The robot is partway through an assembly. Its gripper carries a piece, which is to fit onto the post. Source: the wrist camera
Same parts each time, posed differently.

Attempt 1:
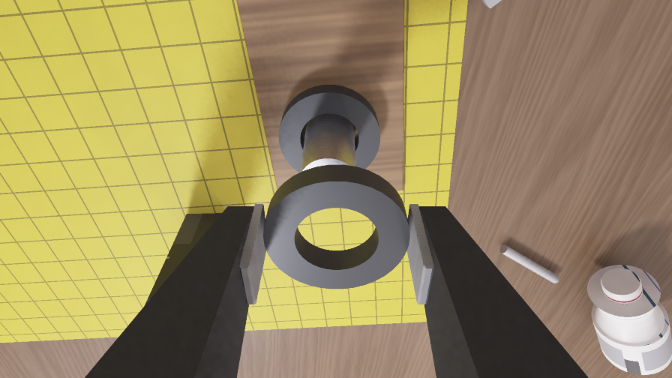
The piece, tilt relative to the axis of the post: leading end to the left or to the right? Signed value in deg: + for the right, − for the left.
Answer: 0
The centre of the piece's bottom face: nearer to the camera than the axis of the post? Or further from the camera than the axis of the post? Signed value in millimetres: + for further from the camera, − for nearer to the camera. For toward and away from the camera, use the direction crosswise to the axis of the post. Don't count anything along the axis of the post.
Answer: -2.2
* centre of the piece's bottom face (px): (336, 221)
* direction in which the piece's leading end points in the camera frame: [0.00, -0.59, 0.81]

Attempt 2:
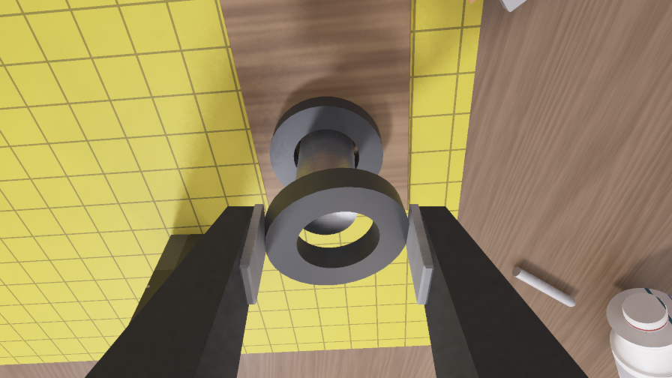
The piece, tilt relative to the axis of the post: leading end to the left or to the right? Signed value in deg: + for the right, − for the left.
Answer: -8
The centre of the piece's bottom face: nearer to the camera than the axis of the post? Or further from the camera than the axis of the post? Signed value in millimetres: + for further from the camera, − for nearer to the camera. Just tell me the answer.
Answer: 0.4
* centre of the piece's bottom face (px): (334, 221)
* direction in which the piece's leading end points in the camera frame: [-0.14, -0.65, 0.74]

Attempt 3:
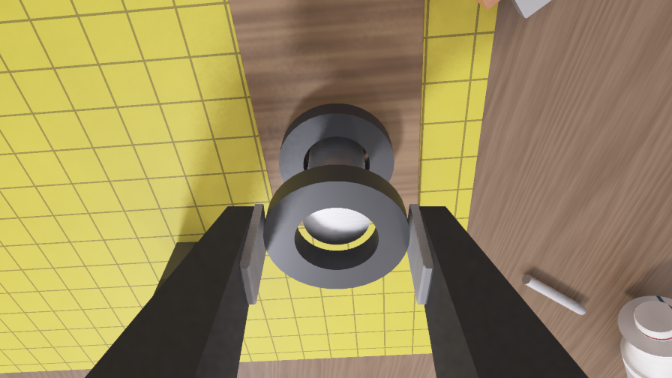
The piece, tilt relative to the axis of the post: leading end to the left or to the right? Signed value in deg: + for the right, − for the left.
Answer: 0
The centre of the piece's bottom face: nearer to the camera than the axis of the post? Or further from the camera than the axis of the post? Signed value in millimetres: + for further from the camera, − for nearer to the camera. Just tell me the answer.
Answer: 0.0
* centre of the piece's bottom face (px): (336, 221)
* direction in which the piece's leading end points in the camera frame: [0.00, -0.59, 0.81]

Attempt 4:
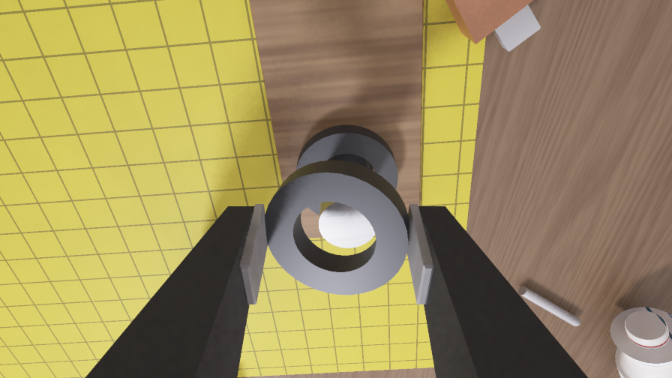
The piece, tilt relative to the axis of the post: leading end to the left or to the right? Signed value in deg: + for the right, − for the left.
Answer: 11
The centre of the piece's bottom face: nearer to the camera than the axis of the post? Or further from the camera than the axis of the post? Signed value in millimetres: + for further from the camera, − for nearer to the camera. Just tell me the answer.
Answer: -9.5
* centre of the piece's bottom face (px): (339, 222)
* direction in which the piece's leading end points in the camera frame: [0.20, -0.46, 0.86]

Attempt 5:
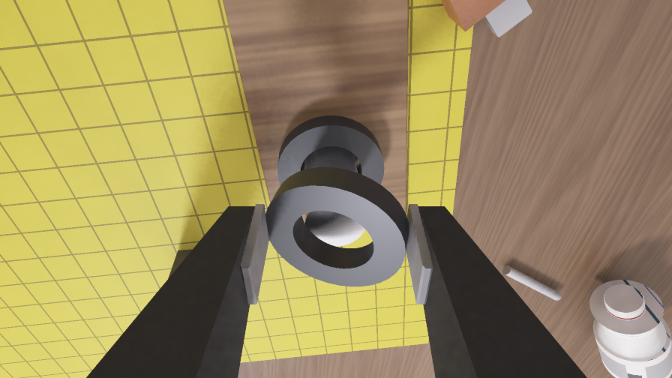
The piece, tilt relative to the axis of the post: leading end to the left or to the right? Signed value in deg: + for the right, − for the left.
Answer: 19
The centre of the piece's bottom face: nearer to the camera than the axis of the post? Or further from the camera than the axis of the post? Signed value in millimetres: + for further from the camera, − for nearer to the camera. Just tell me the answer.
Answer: -7.7
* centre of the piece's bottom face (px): (339, 221)
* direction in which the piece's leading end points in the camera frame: [0.26, -0.64, 0.72]

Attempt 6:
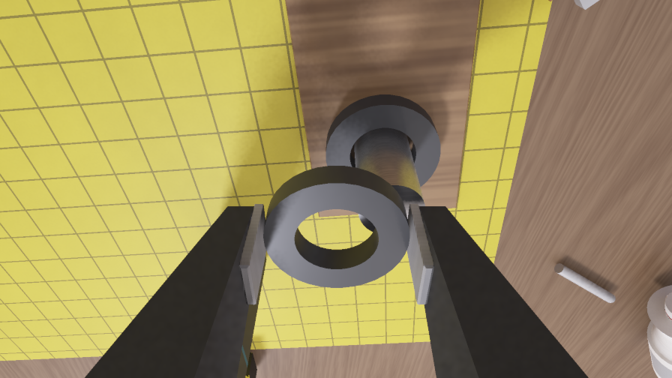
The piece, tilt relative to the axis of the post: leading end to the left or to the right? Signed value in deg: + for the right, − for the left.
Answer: 0
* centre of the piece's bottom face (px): (336, 221)
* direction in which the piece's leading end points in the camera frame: [0.00, -0.61, 0.79]

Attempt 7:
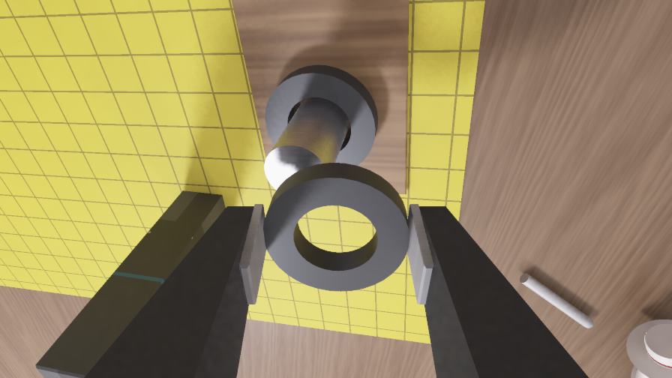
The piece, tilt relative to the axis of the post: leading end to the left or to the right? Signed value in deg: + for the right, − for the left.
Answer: -6
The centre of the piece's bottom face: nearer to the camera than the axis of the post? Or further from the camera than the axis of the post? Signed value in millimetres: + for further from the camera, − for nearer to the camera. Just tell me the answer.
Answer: 3.7
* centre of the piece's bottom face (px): (337, 222)
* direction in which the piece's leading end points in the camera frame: [0.07, -0.54, 0.84]

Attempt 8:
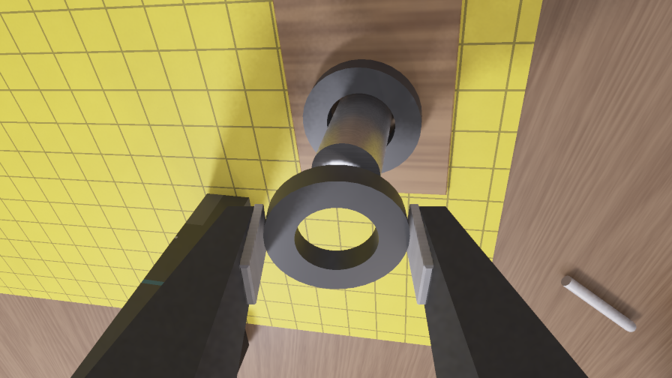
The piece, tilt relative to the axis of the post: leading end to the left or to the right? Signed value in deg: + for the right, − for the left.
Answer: -11
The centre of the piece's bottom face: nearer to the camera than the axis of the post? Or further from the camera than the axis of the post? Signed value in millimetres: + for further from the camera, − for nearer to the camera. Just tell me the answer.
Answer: 12.3
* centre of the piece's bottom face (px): (336, 221)
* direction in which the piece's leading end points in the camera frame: [0.00, -0.59, 0.81]
